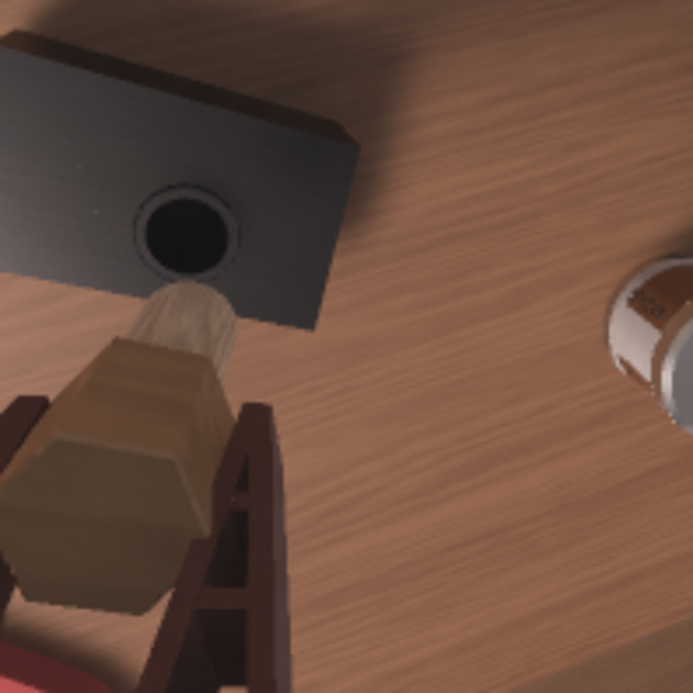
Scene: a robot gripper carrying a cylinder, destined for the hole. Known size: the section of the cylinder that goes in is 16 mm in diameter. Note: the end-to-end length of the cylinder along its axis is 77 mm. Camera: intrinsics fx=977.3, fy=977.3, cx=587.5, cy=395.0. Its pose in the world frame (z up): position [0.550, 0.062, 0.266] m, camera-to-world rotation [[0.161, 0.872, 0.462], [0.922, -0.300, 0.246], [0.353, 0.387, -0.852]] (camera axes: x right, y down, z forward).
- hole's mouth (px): (187, 237)
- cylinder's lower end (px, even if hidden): (191, 322)
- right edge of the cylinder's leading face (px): (226, 319)
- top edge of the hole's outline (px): (180, 198)
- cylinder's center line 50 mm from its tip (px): (142, 433)
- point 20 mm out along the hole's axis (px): (187, 262)
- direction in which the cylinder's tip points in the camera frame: [-0.24, -0.36, 0.90]

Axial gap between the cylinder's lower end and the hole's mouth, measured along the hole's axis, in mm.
Can't tell exactly from nearly end-on: probably 34 to 58 mm. A look from the side would settle it.
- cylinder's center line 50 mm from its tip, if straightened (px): (193, 441)

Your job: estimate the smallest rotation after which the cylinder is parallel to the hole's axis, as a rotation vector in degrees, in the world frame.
[-6, 4, 0]

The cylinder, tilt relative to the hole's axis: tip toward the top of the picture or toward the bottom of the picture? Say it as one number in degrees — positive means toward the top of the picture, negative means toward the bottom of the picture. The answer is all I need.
-2

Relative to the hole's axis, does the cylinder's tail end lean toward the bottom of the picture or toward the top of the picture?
up

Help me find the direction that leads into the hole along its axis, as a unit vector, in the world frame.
[0.00, 0.00, -1.00]

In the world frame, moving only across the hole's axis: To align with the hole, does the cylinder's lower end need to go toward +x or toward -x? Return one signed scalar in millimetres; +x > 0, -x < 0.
-4.2

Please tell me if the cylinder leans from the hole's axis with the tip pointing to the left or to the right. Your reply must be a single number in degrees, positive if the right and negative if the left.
7

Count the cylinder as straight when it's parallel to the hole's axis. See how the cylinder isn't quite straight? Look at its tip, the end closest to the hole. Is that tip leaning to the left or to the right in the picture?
Right

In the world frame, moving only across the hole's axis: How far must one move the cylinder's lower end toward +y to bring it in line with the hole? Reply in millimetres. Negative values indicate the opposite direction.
1.0

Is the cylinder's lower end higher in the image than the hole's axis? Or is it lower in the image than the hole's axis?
lower

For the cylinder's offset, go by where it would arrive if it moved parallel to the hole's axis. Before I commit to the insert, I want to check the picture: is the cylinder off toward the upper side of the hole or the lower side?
It's off toward the lower side in the picture.

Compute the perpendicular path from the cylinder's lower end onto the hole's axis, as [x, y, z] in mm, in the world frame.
[-4.2, 1.0, 0.0]
